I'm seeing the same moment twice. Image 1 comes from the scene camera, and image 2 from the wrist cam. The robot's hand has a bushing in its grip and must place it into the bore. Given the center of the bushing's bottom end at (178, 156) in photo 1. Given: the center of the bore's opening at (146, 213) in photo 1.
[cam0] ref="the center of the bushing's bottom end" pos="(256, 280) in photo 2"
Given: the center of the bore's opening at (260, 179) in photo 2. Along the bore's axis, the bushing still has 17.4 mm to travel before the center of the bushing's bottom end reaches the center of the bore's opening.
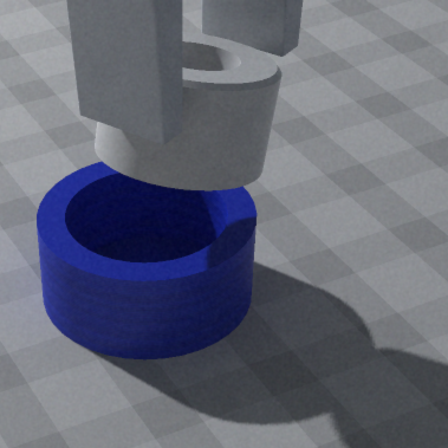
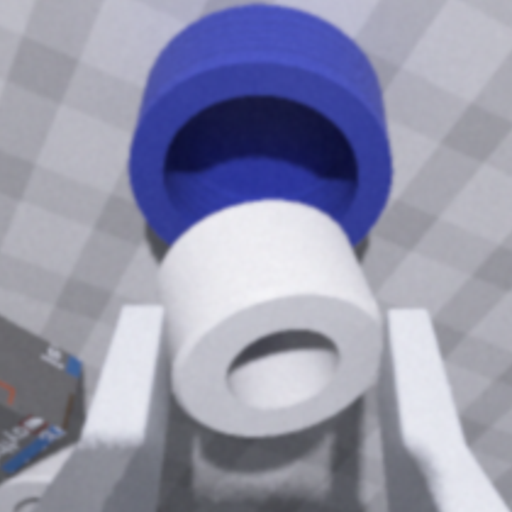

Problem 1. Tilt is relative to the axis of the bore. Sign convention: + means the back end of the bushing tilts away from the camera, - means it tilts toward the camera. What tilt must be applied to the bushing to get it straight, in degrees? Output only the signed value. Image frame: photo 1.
-11
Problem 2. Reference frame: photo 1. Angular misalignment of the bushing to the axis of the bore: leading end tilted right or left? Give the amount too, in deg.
Left, 8°
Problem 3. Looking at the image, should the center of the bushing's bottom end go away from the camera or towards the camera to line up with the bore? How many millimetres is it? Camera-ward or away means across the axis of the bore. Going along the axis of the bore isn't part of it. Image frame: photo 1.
Away, 5.4 mm
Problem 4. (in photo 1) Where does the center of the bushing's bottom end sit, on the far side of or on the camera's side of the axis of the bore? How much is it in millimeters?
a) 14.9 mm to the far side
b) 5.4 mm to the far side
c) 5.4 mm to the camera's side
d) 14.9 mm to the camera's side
c
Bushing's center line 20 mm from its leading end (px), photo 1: (194, 57)
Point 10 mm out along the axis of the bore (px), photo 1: (145, 173)
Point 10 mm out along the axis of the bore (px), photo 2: (259, 214)
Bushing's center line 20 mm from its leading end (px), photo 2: (283, 368)
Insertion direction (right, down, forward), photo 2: [0.00, -0.65, 0.76]
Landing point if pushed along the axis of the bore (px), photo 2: (258, 216)
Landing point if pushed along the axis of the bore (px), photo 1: (177, 228)
